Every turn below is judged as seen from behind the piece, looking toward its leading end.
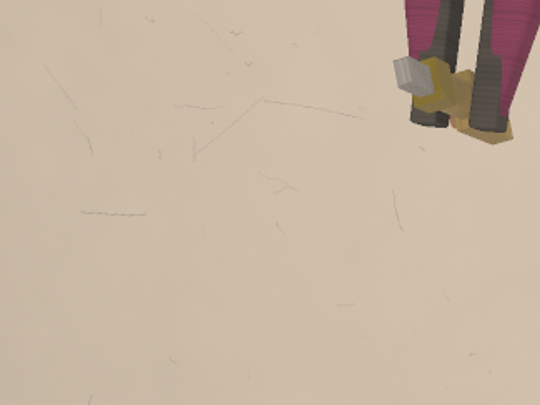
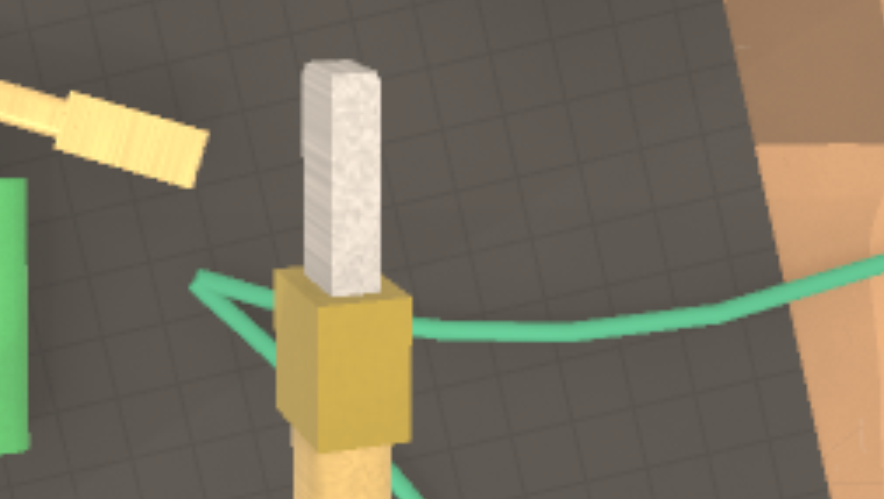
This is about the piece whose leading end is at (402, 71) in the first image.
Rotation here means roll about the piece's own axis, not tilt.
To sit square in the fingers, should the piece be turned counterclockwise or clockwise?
Counterclockwise
